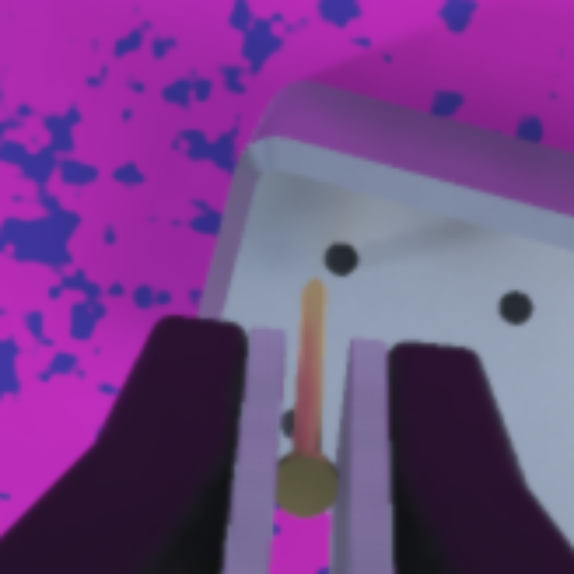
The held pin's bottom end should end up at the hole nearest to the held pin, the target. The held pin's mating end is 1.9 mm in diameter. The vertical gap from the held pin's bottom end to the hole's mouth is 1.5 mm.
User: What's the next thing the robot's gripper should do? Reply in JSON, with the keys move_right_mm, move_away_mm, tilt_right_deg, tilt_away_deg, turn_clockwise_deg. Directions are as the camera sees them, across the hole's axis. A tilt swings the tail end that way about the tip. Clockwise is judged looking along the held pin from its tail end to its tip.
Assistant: {"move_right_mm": 1.4, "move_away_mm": -1.6, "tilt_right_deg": -6, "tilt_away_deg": -2, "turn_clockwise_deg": 0}
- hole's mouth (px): [341, 259]
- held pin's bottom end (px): [315, 278]
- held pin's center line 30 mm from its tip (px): [306, 461]
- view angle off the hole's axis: 18.3 degrees
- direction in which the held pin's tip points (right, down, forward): [0.01, -0.21, 0.98]
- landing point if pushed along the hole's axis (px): [317, 272]
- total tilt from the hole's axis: 6.6 degrees
